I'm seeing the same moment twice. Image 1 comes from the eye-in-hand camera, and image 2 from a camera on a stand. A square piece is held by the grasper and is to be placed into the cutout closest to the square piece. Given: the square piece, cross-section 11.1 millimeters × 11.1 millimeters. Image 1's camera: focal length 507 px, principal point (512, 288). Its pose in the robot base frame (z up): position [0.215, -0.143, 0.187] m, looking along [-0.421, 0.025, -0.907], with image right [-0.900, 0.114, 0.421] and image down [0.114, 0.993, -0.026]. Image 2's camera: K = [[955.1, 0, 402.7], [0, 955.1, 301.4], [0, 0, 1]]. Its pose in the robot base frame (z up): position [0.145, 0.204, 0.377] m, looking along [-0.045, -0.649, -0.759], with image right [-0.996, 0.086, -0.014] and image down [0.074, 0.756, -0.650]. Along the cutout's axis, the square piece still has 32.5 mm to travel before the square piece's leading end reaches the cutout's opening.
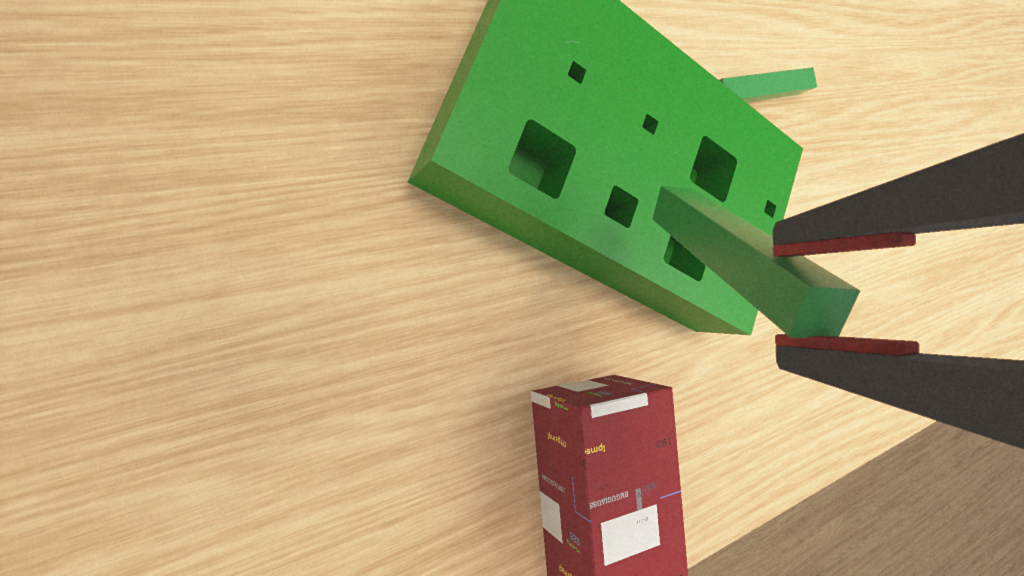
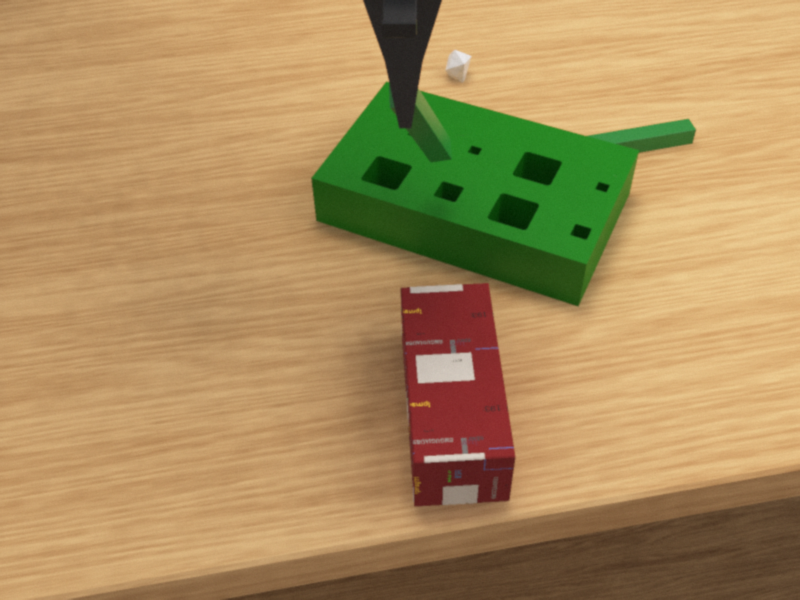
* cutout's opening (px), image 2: (448, 191)
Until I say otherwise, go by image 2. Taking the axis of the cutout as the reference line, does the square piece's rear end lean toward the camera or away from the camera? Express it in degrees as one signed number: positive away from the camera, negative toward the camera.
-29
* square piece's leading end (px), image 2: (440, 150)
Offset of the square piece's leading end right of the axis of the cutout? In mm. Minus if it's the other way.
-4.9
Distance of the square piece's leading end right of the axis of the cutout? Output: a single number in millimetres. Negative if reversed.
-4.9
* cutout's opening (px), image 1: (621, 206)
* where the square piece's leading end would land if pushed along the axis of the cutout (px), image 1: (611, 219)
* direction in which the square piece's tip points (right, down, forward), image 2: [0.27, 0.20, 0.94]
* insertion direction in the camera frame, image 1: [-0.42, 0.03, 0.91]
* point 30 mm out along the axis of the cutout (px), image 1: (679, 190)
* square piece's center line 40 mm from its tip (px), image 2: (419, 120)
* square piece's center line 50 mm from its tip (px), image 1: (765, 271)
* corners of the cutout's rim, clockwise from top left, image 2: (442, 180), (464, 187), (455, 202), (432, 195)
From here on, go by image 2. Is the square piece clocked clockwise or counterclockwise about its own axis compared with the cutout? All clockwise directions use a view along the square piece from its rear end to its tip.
counterclockwise
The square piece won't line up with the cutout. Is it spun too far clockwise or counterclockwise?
It's spun 24° too far counterclockwise.
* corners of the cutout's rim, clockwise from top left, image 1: (614, 184), (639, 199), (629, 229), (603, 214)
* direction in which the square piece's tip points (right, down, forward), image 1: [-0.14, -0.45, 0.88]
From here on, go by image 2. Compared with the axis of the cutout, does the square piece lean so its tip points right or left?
right
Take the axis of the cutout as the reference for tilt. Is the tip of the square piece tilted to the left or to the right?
The tip is tilted to the right.
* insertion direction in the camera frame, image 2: [0.01, 0.65, 0.76]
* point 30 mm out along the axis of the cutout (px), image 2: (450, 147)
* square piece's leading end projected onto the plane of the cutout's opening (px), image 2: (439, 198)
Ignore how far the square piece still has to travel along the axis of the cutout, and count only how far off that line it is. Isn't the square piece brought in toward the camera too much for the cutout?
Yes
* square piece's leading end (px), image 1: (672, 204)
